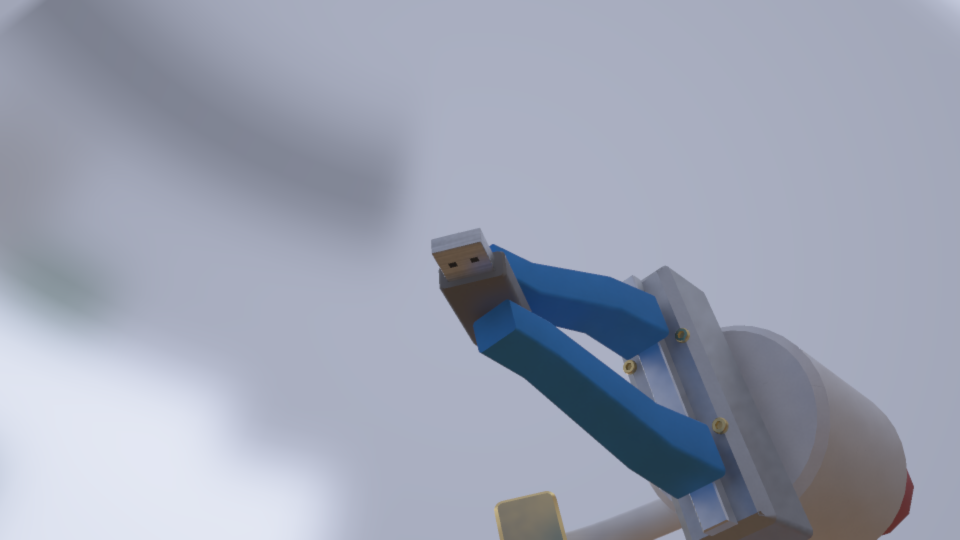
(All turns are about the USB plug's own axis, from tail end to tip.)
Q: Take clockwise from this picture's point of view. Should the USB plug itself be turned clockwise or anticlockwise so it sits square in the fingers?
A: anticlockwise
